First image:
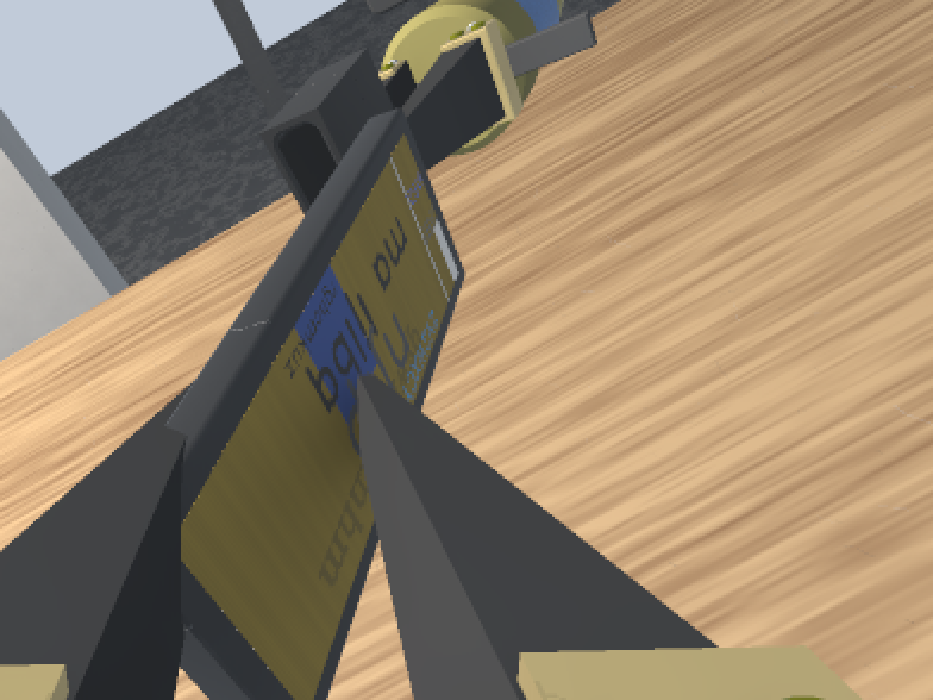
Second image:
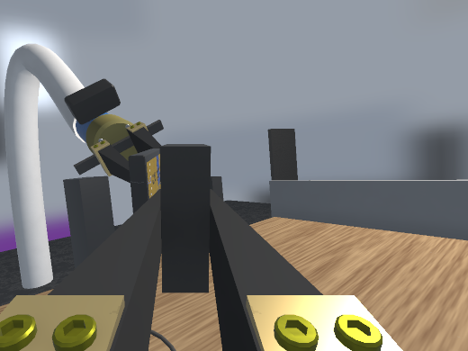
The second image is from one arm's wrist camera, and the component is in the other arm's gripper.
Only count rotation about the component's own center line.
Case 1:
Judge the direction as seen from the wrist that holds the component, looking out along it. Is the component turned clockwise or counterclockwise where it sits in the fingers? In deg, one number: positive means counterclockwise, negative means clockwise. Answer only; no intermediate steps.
+27
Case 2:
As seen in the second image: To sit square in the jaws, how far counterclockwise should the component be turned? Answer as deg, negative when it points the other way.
+27
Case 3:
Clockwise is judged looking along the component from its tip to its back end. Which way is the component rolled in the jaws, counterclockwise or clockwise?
clockwise
